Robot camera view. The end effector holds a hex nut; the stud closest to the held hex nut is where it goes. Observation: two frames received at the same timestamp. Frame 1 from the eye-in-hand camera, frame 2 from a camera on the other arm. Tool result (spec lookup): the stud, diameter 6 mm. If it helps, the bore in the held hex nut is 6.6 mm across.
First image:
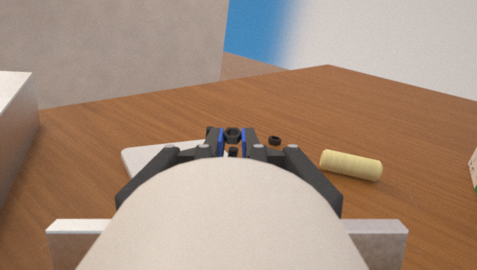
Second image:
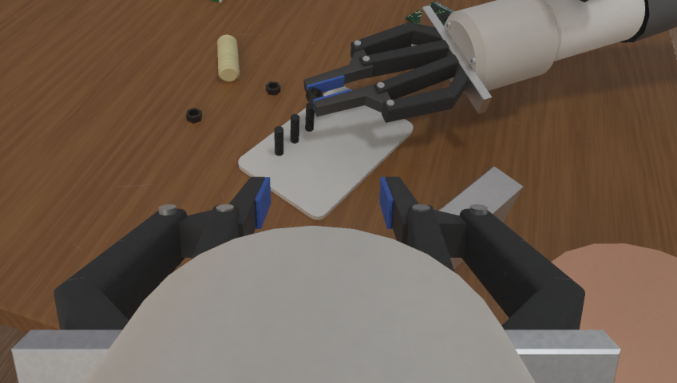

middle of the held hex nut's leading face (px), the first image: (232, 139)
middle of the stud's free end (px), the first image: (233, 148)
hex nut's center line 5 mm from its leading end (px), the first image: (232, 132)
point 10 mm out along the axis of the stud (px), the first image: (236, 133)
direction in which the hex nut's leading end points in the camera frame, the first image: [0.00, 0.78, 0.63]
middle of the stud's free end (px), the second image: (310, 105)
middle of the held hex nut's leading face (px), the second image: (313, 98)
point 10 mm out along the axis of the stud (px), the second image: (311, 92)
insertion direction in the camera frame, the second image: [-0.07, 0.64, 0.77]
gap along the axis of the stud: 0.0062 m
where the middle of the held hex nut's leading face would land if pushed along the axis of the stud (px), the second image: (312, 106)
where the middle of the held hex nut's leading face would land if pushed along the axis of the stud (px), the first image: (231, 148)
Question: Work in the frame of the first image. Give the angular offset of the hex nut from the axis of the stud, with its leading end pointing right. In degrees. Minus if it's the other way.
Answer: +7.2
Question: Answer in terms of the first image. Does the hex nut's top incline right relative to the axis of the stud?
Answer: no
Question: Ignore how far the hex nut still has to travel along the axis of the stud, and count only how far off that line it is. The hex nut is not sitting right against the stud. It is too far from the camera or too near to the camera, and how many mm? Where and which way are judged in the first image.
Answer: Too near to the camera, by 1.1 mm.
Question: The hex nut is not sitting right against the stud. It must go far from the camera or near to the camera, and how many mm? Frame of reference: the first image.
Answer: Far from the camera, by 1.1 mm.
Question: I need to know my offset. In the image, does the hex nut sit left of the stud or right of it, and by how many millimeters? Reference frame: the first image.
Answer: Left of it, 1.6 mm
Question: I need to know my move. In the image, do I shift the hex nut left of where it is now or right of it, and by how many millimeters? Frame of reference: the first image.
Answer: Right of it, 1.6 mm
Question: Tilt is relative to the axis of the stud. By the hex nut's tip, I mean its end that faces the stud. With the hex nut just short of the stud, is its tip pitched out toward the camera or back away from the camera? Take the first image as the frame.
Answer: Back away from the camera
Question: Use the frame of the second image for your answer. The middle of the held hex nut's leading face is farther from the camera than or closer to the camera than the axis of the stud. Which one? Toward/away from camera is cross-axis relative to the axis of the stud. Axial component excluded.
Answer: closer
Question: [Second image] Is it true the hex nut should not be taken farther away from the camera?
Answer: No
